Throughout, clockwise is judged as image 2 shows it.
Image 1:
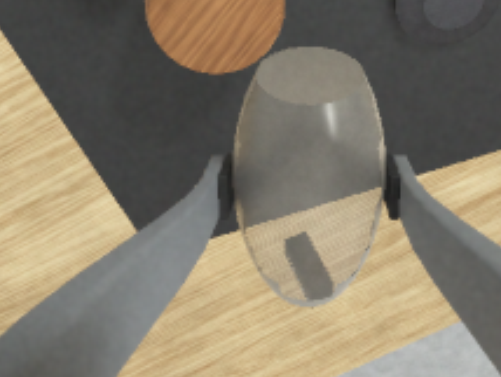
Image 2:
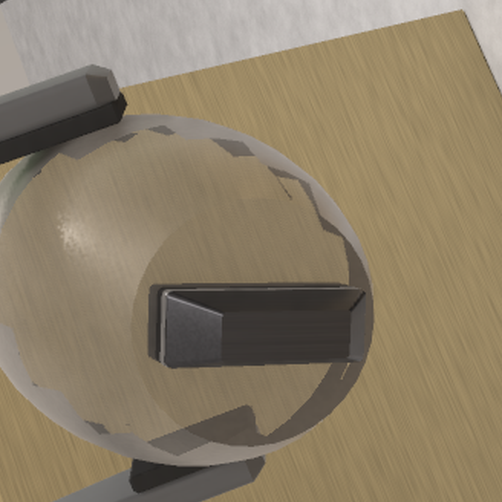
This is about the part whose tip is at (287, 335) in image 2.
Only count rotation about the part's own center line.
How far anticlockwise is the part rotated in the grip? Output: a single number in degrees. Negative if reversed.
-24
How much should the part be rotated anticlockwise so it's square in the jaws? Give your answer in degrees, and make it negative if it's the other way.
24
